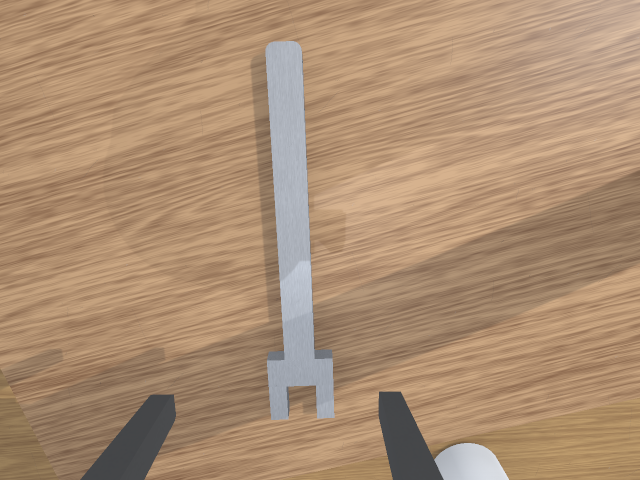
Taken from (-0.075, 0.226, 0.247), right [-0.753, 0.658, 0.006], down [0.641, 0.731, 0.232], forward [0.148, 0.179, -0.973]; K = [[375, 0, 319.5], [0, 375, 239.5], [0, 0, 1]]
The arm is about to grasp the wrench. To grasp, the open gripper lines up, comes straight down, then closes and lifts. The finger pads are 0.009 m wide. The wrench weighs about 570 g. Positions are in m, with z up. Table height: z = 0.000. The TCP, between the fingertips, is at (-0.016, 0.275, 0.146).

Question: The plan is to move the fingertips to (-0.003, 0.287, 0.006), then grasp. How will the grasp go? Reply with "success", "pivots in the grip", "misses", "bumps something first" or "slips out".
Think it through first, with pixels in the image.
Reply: Open fingertips: (251, 292) and (343, 291)
Their height above the table: 0.006 m
Way in: clear.
The fingers overlap it by 0.007 m from their tips.
Width at the pads: 0.020 m
Once gripped, the pads press on it head-on.
Weight: about 570 g
Center of mass: (295, 266), 0.018 m horizontally from the middle of where it's gripped
The pads can hold that.
Answer: success
